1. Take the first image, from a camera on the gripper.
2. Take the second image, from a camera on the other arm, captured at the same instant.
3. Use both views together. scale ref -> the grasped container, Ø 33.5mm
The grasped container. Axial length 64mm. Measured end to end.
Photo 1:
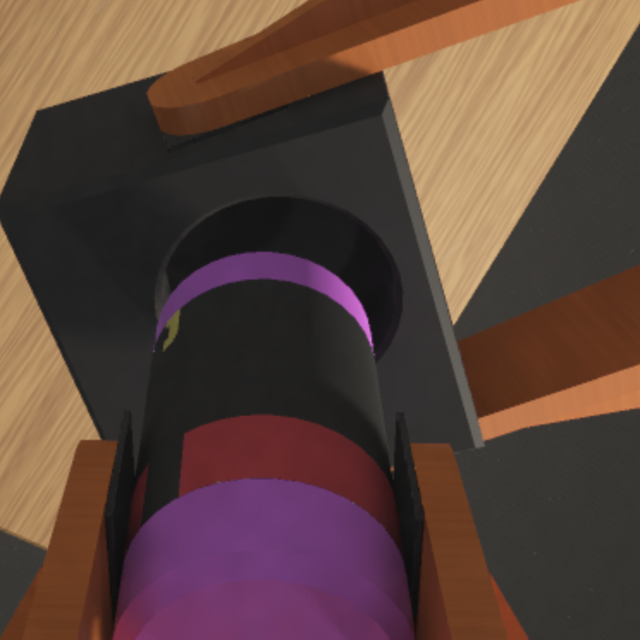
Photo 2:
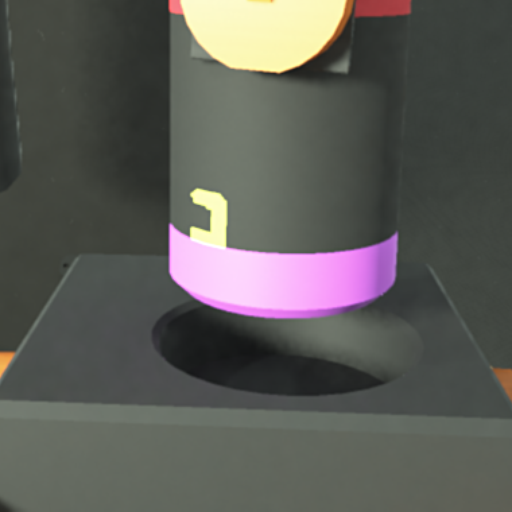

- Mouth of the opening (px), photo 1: [277, 303]
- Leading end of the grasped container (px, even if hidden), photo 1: [262, 337]
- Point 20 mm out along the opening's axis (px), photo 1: [279, 378]
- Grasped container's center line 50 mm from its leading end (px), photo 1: [263, 579]
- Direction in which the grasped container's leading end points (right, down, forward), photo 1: [0.05, -0.47, 0.88]
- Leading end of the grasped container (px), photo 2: [281, 281]
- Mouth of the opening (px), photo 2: [285, 334]
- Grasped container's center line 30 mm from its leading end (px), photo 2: [286, 83]
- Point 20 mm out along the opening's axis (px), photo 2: [288, 205]
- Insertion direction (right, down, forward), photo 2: [0.00, 0.98, 0.21]
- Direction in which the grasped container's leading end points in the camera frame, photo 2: [0.00, 0.98, 0.21]
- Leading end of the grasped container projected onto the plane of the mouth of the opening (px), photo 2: [279, 327]
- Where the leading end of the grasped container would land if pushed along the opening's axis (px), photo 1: [262, 311]
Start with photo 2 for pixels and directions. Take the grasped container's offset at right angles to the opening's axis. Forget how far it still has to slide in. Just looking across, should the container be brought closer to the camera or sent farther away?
closer
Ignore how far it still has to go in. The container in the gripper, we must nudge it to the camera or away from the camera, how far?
To the camera, 2.8 mm.
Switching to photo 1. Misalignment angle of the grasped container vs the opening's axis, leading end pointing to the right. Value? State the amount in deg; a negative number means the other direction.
0
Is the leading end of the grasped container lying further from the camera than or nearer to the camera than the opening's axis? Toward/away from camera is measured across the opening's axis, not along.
Further
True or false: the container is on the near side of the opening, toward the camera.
False
